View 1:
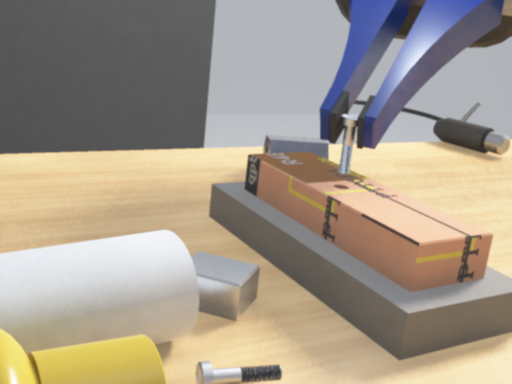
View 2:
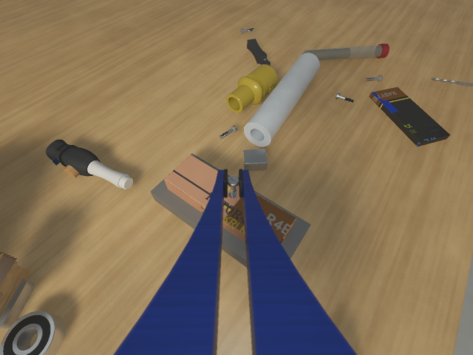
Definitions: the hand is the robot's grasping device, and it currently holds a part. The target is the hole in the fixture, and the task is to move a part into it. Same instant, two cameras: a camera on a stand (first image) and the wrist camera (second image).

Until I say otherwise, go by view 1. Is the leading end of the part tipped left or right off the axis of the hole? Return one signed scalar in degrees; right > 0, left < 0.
0
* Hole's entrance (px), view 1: [341, 186]
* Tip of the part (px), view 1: [343, 172]
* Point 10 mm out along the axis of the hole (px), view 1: [345, 158]
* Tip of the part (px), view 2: [233, 196]
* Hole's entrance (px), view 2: [232, 194]
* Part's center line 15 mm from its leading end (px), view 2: [233, 184]
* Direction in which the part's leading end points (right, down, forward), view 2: [-0.01, 0.58, 0.81]
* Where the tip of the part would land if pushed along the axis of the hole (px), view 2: [233, 199]
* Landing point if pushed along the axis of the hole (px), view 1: [341, 184]

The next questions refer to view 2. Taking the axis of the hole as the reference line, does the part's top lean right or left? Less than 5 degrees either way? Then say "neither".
neither
